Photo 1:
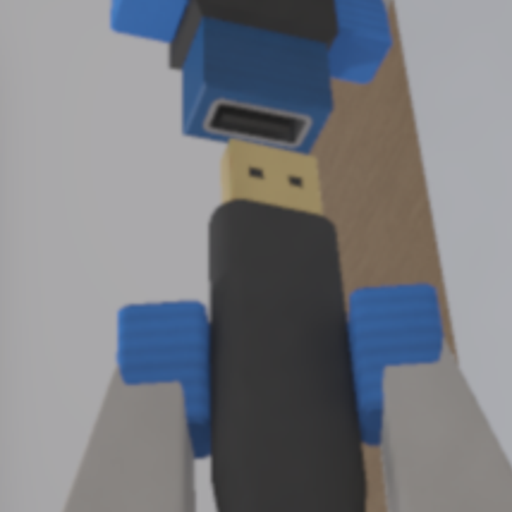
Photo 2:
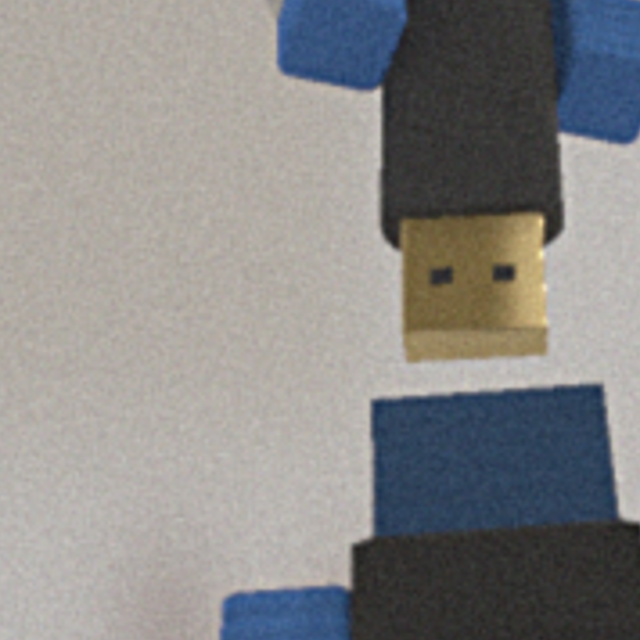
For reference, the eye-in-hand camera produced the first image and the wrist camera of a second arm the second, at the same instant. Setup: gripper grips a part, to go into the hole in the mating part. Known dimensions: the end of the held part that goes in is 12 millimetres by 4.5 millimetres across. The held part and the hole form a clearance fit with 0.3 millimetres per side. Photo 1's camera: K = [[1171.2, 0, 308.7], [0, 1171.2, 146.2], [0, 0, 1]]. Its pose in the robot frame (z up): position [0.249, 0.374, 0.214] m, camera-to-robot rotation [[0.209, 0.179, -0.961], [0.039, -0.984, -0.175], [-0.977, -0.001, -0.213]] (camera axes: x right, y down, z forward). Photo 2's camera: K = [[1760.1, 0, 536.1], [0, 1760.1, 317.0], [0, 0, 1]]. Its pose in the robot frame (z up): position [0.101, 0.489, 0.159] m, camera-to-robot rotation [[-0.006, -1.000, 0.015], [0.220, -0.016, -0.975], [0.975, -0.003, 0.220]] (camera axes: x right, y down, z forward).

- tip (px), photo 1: (268, 158)
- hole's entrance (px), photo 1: (257, 123)
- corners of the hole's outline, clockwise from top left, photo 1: (218, 102), (307, 119), (295, 144), (207, 127)
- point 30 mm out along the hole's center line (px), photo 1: (268, 308)
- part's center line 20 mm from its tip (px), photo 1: (276, 274)
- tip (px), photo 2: (475, 346)
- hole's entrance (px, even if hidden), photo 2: (489, 427)
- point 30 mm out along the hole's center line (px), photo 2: (471, 160)
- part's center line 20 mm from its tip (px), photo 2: (470, 158)
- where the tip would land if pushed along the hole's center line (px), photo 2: (480, 417)
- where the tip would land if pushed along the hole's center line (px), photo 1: (265, 117)

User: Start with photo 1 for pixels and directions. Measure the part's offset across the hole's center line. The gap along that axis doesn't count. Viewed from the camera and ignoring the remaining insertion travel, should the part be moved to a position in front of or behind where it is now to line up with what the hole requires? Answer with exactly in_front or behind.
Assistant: behind

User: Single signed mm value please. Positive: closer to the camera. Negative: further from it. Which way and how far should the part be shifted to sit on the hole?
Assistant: -1.1

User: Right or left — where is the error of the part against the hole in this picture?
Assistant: Right

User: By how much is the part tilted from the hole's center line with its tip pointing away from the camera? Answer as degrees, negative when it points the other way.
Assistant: 5

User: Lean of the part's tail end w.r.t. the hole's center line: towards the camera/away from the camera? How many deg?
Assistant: towards, 5 degrees

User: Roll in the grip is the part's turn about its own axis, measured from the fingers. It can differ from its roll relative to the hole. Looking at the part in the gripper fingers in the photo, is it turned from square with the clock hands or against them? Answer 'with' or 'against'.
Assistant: with

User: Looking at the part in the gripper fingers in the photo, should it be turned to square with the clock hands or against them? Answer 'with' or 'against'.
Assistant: against

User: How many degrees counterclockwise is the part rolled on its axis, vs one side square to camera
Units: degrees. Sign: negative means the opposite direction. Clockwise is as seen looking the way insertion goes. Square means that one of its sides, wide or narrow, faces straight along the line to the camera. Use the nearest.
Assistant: -22

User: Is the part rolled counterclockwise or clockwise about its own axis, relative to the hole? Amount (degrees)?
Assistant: clockwise, 1 degree
